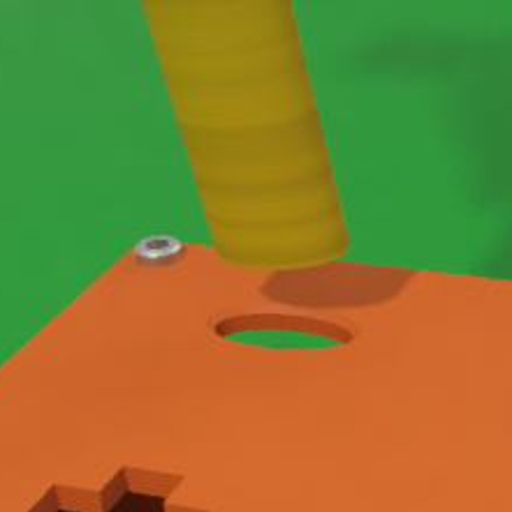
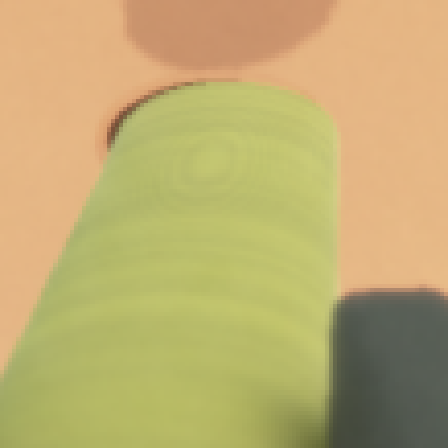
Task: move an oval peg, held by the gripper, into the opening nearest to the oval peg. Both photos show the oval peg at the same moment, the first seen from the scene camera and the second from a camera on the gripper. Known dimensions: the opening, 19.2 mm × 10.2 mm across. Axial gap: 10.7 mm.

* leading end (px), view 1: [283, 249]
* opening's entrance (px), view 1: [282, 326]
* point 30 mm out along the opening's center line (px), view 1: [264, 103]
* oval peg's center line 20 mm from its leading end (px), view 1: [244, 106]
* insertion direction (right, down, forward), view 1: [0.07, 0.82, 0.56]
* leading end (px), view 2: [227, 139]
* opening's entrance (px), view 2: [213, 139]
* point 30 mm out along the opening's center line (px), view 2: [233, 163]
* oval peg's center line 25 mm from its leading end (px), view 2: [209, 212]
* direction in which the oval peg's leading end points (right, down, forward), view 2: [0.09, -0.40, 0.91]
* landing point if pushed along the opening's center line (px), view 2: [221, 131]
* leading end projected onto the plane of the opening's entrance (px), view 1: [289, 324]

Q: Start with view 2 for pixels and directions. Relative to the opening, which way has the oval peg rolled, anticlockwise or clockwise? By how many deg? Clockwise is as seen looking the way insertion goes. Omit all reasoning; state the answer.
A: 0°

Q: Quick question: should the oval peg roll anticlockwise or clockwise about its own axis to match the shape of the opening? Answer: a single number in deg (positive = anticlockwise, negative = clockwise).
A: 0

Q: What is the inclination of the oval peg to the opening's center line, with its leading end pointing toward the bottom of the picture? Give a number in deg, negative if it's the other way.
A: -9

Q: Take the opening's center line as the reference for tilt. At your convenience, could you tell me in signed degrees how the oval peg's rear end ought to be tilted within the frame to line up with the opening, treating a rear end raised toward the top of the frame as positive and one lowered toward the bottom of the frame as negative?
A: +9°

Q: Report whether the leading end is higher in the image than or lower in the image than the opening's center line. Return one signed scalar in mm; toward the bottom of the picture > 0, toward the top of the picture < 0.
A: -0.6

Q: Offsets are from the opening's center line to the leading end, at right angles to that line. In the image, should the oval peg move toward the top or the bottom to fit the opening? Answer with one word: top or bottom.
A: bottom

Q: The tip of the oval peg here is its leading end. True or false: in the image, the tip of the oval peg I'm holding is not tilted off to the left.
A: True

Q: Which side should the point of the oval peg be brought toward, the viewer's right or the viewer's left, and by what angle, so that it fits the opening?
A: The viewer's left, 6°
